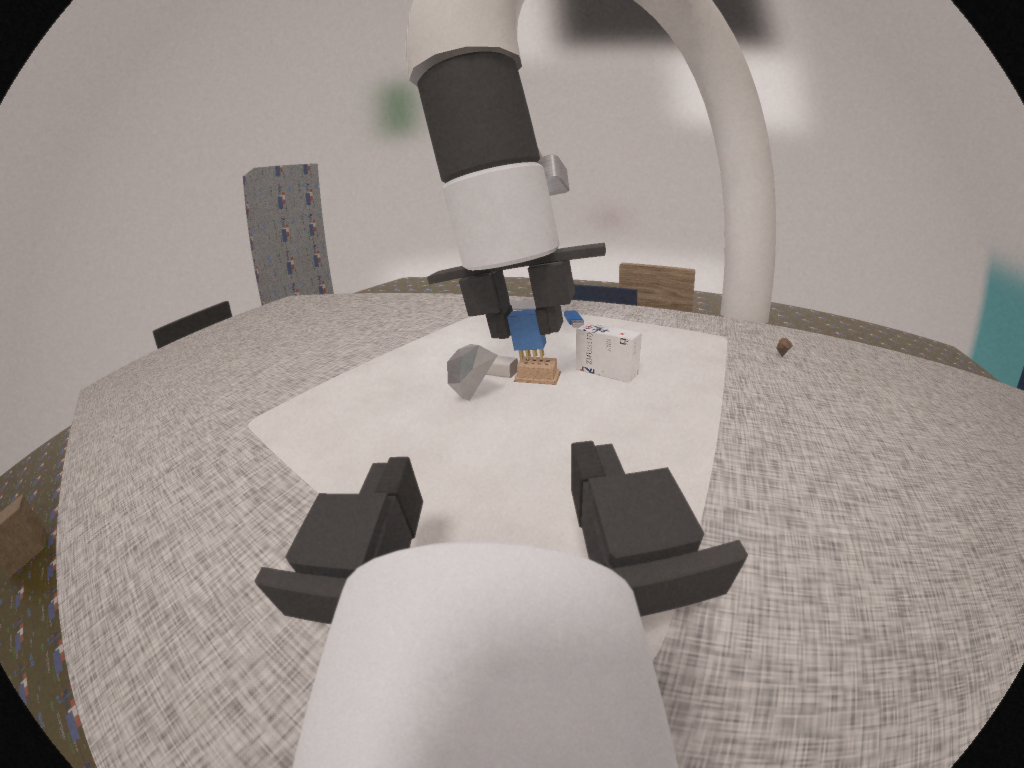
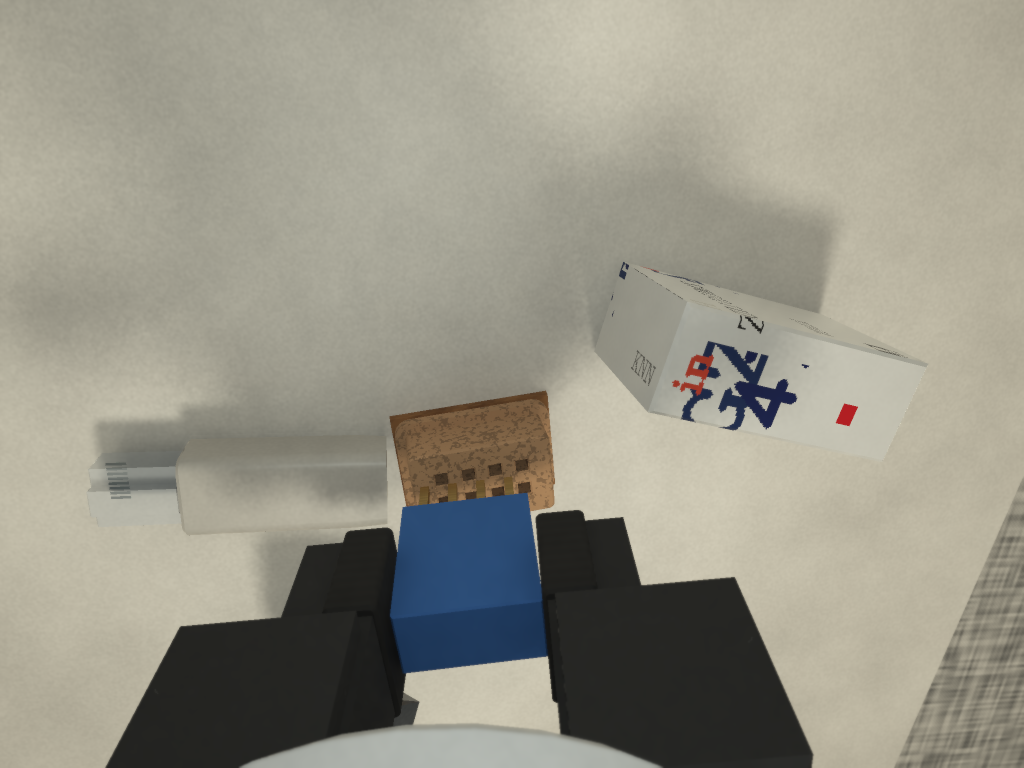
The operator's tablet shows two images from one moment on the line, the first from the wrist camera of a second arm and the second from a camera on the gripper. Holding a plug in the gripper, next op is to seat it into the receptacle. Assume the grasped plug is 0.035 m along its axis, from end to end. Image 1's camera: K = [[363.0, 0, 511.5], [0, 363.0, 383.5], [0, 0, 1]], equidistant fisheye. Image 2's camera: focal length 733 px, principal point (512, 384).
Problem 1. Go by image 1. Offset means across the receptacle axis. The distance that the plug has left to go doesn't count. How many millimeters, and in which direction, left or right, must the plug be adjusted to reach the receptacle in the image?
3.2 mm, right
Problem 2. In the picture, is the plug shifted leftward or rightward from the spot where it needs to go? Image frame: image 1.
It's shifted leftward.
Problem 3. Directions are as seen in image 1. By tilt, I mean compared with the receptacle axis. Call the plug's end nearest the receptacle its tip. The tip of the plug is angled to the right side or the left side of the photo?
It is angled to the right side.
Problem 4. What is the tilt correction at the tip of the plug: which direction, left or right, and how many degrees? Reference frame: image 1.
Left, 6°
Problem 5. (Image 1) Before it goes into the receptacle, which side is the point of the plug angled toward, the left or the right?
It's angled toward the right.
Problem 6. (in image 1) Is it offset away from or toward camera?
Away
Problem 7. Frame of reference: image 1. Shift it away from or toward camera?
Toward
